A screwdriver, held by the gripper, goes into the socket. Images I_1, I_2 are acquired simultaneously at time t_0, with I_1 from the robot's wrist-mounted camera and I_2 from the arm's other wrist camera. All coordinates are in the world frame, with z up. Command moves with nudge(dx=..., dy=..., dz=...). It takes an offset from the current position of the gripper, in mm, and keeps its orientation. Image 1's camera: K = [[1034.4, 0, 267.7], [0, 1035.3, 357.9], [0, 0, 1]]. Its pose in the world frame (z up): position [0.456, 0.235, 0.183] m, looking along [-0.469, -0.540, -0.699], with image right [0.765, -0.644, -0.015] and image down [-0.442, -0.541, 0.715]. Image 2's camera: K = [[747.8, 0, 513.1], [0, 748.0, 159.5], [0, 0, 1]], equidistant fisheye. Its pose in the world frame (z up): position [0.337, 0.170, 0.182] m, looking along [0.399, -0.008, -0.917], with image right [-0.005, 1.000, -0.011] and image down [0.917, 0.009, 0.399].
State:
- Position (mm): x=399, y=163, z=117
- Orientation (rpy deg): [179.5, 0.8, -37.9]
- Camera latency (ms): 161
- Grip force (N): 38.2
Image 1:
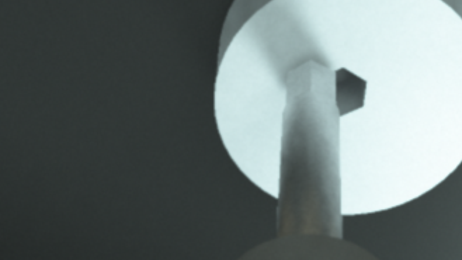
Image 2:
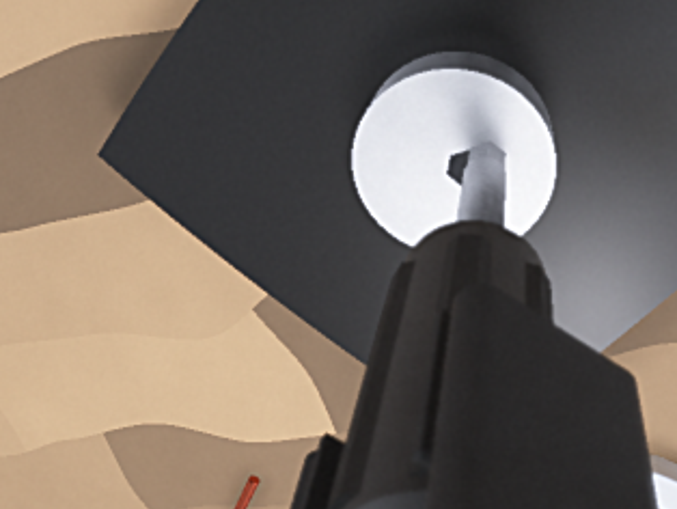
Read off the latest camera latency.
161 ms

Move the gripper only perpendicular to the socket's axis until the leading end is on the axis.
nudge(dx=2, dy=-5, dz=0)

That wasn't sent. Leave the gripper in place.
nudge(dx=0, dy=0, dz=0)
